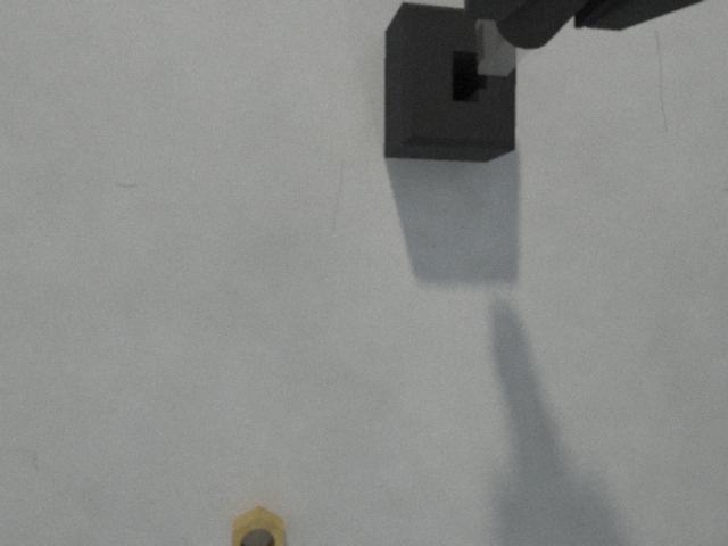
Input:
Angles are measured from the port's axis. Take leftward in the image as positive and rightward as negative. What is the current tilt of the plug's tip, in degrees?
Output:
-2°
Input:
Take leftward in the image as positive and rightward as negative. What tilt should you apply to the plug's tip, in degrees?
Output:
2°
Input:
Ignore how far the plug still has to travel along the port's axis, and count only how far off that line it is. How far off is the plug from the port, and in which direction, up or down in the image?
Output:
1.2 mm up
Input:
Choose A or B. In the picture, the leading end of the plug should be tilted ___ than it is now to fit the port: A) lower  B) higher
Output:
B
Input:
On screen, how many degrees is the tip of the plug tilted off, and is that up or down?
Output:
8°, down
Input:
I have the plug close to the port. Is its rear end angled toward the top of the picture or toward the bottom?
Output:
Top
